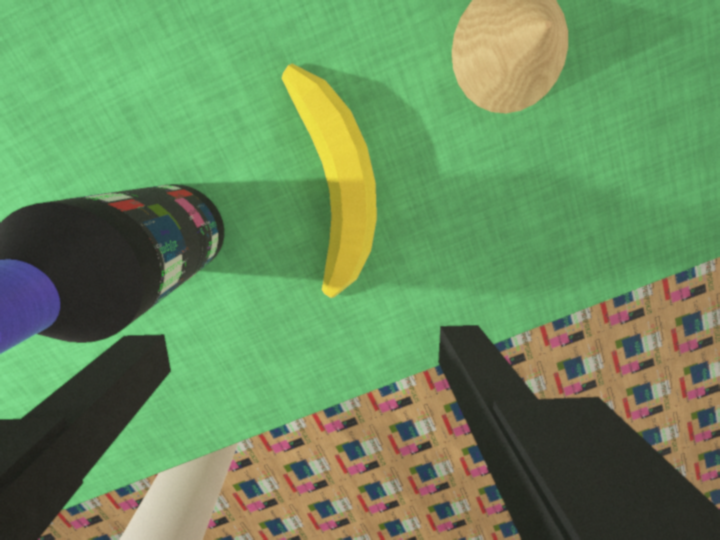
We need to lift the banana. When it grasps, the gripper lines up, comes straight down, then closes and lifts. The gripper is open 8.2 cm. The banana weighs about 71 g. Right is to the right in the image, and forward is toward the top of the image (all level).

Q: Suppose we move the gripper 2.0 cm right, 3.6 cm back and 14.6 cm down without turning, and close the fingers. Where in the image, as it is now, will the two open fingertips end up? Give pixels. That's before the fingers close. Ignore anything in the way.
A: (298, 294) and (412, 291)

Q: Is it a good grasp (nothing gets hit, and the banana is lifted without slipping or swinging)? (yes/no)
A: no
